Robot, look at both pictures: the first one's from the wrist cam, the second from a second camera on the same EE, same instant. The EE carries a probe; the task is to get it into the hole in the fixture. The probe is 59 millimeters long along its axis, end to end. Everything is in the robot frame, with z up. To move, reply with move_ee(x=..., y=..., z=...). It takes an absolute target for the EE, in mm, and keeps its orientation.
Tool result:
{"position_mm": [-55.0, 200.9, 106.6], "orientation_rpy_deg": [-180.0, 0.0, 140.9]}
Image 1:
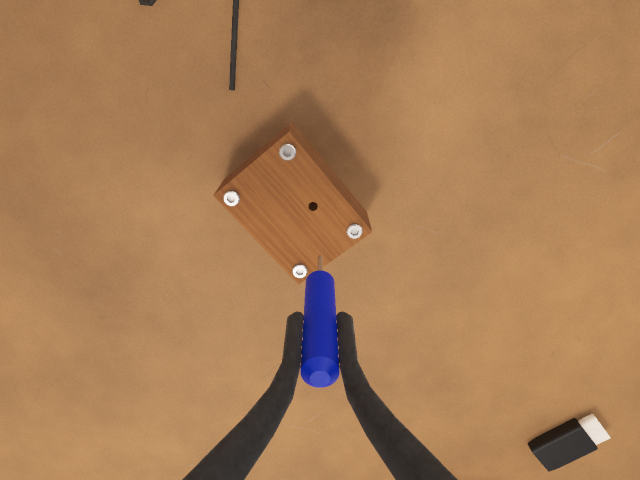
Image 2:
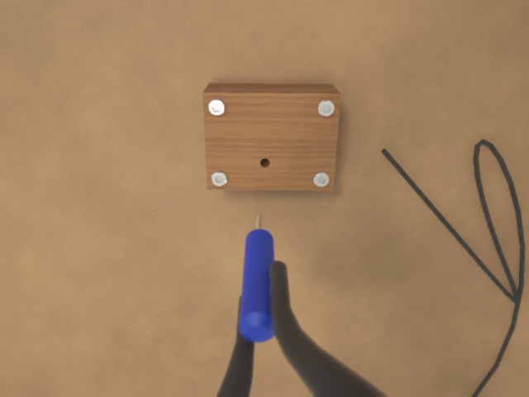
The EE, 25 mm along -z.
move_ee(x=-55.0, y=200.9, z=81.6)

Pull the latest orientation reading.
[-180.0, 0.0, 140.9]
